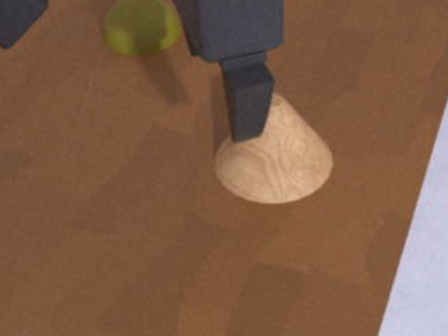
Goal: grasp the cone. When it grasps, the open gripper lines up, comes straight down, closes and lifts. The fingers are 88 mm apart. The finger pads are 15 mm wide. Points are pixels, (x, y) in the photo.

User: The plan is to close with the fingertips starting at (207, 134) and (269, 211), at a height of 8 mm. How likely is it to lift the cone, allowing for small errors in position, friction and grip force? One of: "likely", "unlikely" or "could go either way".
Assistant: unlikely
